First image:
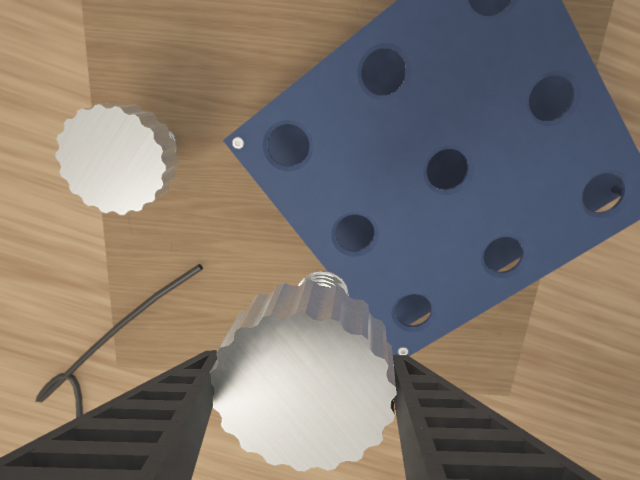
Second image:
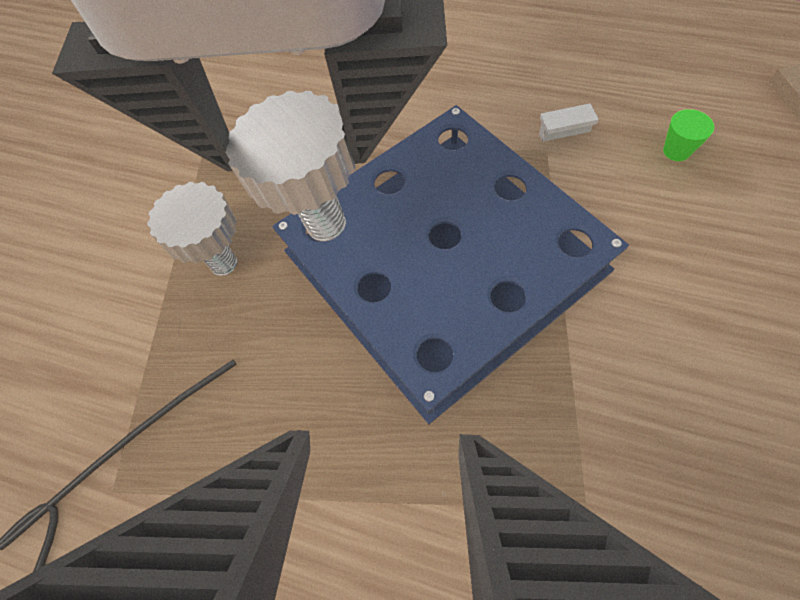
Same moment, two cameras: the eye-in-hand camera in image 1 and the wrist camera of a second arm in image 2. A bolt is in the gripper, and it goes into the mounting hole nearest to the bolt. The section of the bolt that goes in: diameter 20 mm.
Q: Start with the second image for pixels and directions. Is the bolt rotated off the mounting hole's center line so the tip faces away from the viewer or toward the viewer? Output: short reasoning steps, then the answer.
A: Tip at (326, 225)
50 mm back along its center line: (293, 153)
If it were straight, that would be at (302, 154)
The difference has a component of 3.2 px away from the viewer
At about 1.87 px/mm, that's 3.2 / 1.87 = 1.7 mm
Its rear end leans asin(1.7 / 50) = 2° that way, so its tip points toward the viewer
=> Toward

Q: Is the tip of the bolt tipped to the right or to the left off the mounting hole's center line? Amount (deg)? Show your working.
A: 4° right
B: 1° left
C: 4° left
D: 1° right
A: Tip at (326, 225)
50 mm back along its center line: (293, 153)
If it were straight, that would be at (302, 154)
The difference has a component of 9.2 px to the left
At about 2.5 px/mm, that's 9.2 / 2.5 = 3.7 mm
Its rear end leans asin(3.7 / 50) = 4° that way, so its tip points to the right
=> A
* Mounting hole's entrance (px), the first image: (354, 234)
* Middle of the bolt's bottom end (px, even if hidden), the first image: (323, 293)
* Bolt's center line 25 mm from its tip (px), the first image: (316, 326)
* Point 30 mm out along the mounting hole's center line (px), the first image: (358, 256)
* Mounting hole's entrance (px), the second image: (373, 285)
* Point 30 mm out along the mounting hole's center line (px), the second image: (367, 259)
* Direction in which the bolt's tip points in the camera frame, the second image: [0.15, 0.45, 0.88]
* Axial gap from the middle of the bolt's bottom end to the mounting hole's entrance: 66.7 mm
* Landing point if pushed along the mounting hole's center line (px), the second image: (348, 288)
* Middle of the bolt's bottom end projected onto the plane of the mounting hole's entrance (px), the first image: (325, 236)
